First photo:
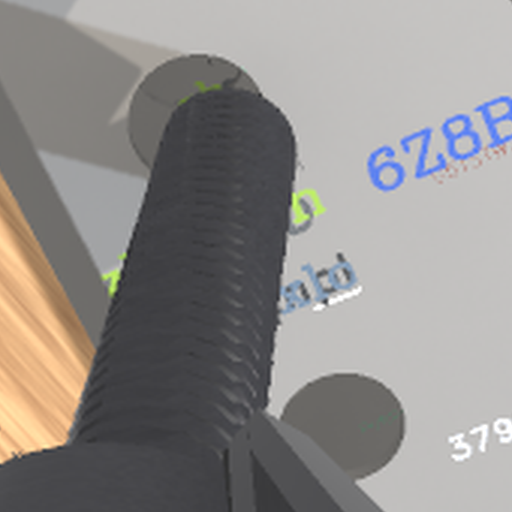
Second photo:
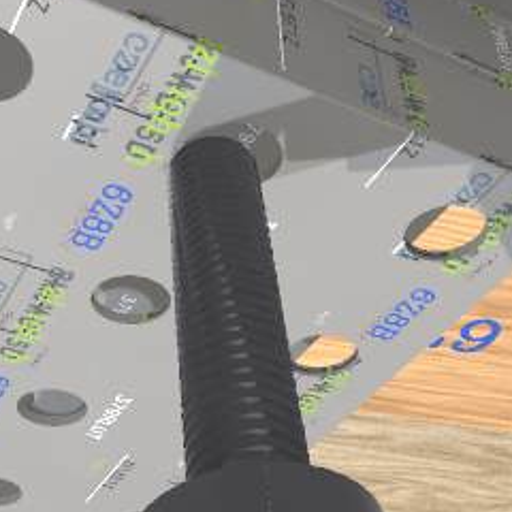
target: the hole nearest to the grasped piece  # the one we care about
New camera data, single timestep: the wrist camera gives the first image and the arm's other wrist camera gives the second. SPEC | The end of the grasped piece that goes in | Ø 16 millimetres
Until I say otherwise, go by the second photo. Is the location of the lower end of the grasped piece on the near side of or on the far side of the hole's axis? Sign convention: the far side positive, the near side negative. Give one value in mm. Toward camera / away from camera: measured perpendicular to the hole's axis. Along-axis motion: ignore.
0.5
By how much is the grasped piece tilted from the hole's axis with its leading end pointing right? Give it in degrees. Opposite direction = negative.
-4
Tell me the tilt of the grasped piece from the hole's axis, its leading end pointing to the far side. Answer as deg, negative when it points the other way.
10
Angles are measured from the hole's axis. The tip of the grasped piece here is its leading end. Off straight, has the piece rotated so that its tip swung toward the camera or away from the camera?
Away from the camera
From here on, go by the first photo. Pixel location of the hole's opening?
[197, 121]
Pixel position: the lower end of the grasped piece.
[230, 147]
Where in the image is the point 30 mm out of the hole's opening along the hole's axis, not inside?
[212, 220]
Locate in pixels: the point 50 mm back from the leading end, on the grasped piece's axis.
[175, 399]
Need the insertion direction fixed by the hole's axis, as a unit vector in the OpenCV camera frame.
[0.00, -0.40, 0.92]
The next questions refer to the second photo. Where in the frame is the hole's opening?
[236, 157]
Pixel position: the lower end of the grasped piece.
[212, 172]
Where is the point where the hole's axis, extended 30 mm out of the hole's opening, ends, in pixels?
[240, 291]
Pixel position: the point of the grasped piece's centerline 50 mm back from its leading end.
[237, 381]
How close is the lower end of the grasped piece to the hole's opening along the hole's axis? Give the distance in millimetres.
3.0 mm
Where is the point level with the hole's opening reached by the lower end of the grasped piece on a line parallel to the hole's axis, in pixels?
[212, 159]
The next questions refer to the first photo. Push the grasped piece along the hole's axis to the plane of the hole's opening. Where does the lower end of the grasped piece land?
[228, 138]
